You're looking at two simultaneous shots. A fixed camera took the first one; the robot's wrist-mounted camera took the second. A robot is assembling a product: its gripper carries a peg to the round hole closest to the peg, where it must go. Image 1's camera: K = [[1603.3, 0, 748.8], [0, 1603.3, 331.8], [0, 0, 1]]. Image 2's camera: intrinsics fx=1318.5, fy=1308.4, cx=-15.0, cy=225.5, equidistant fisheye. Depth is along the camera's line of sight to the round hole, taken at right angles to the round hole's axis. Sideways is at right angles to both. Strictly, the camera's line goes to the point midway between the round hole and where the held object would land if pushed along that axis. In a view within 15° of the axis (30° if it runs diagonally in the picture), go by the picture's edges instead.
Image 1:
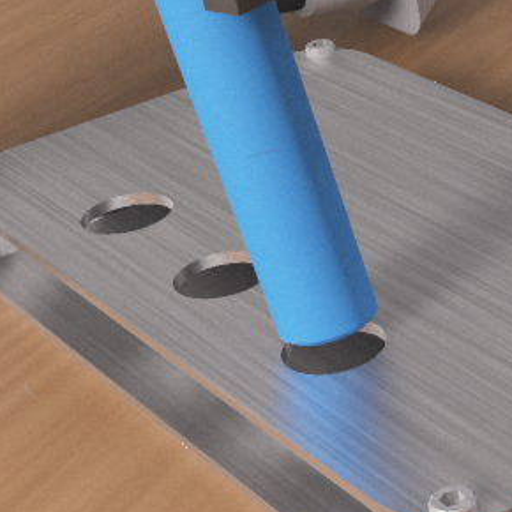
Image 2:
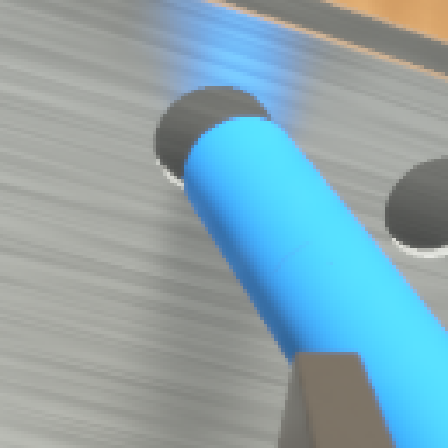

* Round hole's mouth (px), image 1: (334, 346)
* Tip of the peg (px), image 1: (330, 324)
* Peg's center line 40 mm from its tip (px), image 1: (235, 56)
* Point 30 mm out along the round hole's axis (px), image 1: (290, 151)
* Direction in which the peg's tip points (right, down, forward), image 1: [0.20, 0.88, 0.44]
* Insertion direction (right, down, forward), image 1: [0.05, 0.85, 0.53]
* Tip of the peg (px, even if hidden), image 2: (237, 167)
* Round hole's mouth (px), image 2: (214, 141)
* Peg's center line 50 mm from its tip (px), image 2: (415, 421)
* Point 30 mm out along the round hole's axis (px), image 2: (259, 271)
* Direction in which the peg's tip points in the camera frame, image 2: [-0.17, -0.49, 0.85]
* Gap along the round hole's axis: 0.0012 m
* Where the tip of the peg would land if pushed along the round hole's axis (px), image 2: (235, 162)
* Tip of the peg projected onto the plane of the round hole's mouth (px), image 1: (332, 332)
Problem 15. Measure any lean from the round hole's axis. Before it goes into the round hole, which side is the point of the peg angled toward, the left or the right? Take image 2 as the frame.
It's angled toward the left.
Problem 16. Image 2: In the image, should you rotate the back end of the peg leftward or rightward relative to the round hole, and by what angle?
Leftward, 8.9°
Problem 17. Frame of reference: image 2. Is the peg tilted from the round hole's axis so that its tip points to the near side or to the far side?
Near side
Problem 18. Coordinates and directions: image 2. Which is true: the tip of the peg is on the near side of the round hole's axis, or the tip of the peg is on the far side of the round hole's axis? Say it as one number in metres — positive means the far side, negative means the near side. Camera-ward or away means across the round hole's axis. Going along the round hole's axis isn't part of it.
0.0037
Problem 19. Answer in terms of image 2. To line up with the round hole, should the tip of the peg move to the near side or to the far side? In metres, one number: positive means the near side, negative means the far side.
0.0037
